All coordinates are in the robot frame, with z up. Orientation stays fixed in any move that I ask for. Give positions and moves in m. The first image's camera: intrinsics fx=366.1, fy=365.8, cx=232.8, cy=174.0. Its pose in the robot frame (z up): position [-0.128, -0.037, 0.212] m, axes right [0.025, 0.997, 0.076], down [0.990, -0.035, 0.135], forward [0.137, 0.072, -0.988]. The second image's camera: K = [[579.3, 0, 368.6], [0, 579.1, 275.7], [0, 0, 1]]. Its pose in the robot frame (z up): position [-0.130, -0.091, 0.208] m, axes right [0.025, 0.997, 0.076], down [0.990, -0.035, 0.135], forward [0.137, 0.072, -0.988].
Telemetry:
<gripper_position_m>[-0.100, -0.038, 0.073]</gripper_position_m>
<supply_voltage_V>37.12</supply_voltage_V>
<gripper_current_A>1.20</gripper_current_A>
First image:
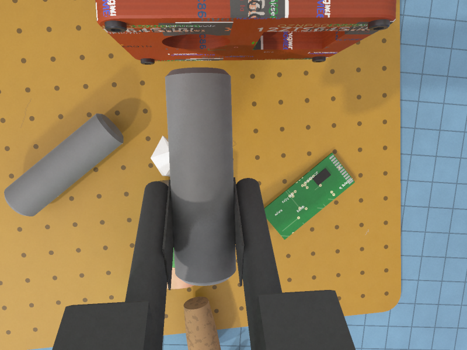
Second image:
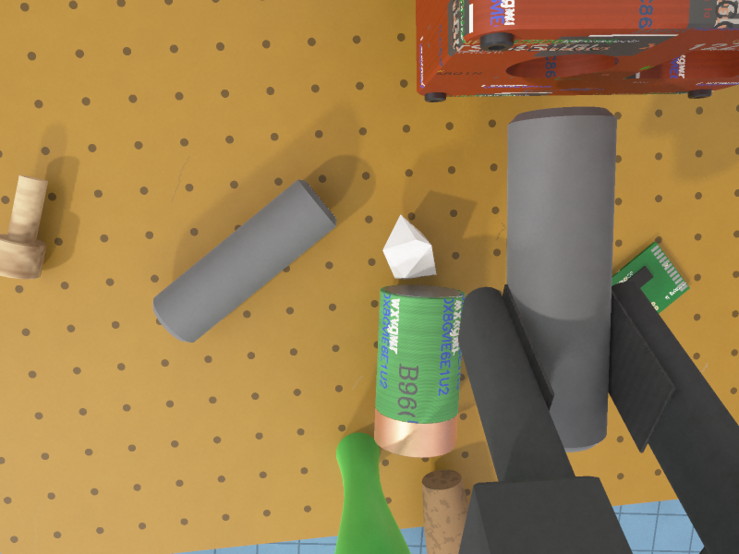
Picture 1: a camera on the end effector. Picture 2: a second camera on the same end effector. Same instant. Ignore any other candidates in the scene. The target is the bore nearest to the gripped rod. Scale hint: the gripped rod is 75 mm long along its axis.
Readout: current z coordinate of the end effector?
0.073 m
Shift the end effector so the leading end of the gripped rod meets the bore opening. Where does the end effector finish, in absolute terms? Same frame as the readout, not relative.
[-0.110, -0.038, 0.073]
